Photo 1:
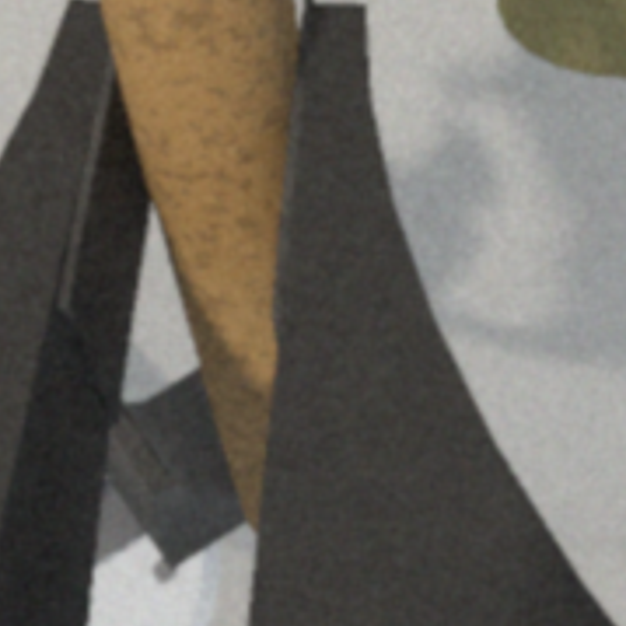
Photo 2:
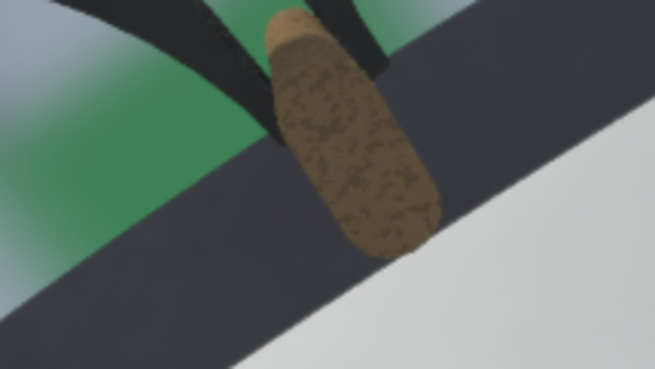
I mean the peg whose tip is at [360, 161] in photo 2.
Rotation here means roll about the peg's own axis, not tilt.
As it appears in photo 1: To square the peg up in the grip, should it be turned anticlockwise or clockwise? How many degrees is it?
6 degrees clockwise
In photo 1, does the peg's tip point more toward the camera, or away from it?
Away
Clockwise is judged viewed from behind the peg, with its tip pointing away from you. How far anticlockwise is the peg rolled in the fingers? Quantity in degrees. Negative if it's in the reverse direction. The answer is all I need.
6
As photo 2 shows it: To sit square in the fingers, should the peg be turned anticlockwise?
Yes
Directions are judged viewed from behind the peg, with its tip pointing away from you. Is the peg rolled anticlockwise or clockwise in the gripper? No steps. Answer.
Anticlockwise
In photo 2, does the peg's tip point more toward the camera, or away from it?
Toward
